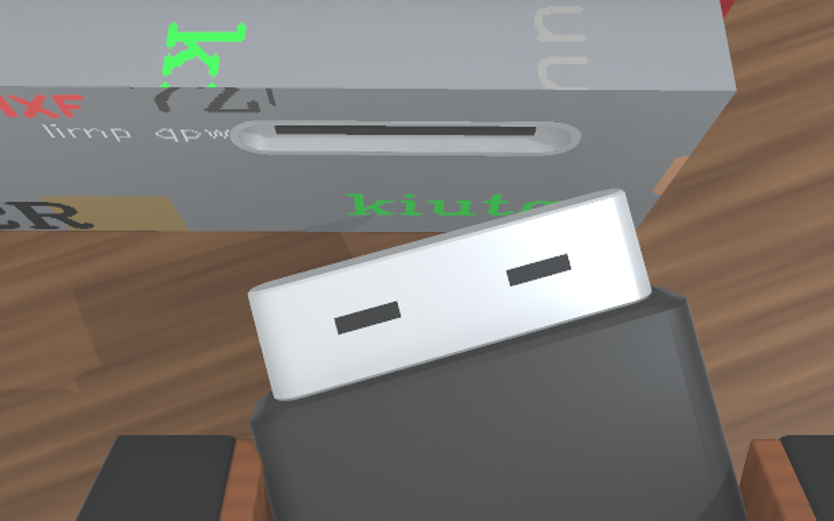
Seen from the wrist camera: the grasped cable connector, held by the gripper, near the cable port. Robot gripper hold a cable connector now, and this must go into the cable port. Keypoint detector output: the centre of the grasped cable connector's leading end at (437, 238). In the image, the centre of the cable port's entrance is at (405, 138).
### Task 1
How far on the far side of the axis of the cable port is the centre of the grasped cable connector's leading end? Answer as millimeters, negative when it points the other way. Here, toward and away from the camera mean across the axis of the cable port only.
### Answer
-9.1

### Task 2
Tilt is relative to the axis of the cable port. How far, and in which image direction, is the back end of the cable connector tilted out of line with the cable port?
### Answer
15° to the right

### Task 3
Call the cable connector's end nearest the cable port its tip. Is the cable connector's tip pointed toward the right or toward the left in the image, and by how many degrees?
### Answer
Toward the left, 15°

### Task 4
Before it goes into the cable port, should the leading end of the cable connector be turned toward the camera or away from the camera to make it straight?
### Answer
away

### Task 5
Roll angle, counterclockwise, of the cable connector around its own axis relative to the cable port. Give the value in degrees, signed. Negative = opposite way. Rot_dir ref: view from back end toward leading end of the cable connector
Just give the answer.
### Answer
+1

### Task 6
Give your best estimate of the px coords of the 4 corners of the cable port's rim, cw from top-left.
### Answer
(235, 124), (575, 126), (564, 152), (245, 150)

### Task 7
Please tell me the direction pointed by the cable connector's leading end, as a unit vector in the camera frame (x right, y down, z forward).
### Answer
[-0.26, -0.97, 0.04]

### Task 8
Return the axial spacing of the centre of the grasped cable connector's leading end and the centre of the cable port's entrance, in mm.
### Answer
13.4

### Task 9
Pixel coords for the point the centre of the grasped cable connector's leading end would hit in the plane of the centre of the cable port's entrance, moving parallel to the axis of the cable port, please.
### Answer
(434, 95)

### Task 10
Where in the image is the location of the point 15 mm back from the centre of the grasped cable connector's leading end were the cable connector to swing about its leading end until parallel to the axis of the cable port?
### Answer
(440, 429)

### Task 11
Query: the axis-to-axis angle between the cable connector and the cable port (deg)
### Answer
29
